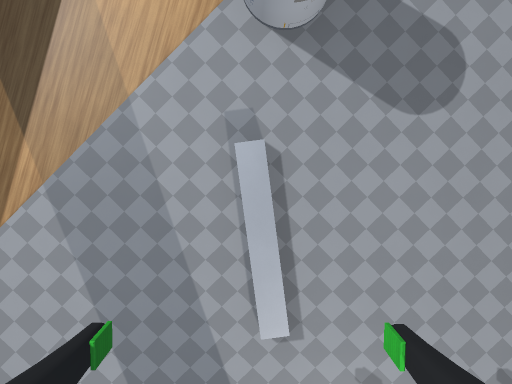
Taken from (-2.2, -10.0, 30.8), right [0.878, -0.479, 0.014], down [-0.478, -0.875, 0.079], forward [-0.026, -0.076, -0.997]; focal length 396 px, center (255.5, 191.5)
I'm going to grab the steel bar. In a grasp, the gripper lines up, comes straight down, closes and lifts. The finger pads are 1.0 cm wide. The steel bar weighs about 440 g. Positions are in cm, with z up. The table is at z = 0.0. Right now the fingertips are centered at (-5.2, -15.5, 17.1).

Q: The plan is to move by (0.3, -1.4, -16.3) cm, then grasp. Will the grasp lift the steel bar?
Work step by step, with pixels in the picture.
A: Open fingertips: (199, 254) and (325, 255)
Their height above the table: 0.8 cm
Way in: clear.
The fingers overlap it by 0.9 cm from their tips.
Width at the pads: 2.3 cm
Once gripped, the pads press on it about 5° from head-on.
Weight: about 440 g
Center of mass: (262, 239), 1.3 cm horizontally from the middle of where it's gripped
The pads can hold that.
Answer: Yes
